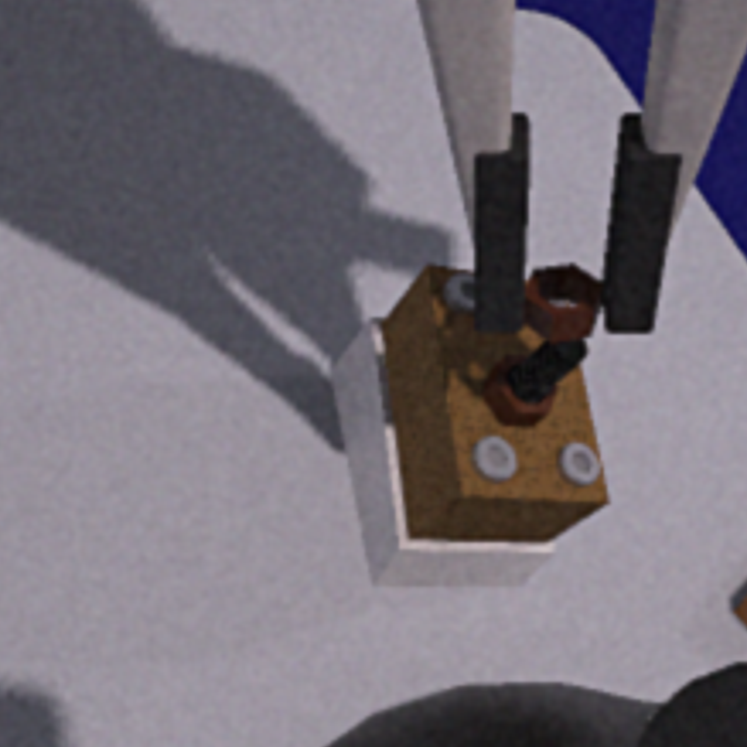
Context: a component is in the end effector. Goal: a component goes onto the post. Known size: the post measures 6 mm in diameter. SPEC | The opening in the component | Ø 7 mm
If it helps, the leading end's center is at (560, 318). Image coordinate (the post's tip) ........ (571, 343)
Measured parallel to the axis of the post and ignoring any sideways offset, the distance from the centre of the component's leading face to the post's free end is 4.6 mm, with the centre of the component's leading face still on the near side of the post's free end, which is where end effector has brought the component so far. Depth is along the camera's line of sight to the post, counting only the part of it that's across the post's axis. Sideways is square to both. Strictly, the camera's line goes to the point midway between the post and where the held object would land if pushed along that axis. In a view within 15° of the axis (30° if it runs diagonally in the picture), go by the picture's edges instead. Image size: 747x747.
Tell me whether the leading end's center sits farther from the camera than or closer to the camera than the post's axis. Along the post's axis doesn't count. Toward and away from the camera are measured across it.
closer

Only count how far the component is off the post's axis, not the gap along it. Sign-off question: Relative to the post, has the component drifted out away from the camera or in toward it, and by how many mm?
In toward the camera, 2.8 mm

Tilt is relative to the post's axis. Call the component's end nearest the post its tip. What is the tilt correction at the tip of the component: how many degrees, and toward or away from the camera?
5° toward the camera

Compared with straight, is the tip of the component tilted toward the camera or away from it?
The tip is tilted 5° away from the camera.

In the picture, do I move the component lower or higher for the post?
Move it lower in the picture.

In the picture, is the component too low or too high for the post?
It's too high in the picture.
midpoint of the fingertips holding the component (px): (562, 311)
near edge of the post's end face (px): (560, 354)
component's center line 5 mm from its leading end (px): (563, 288)
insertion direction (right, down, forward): [-0.46, 0.41, 0.79]
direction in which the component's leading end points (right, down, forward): [0.00, 0.67, 0.74]
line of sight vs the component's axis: 49°
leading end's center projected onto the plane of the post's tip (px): (543, 335)
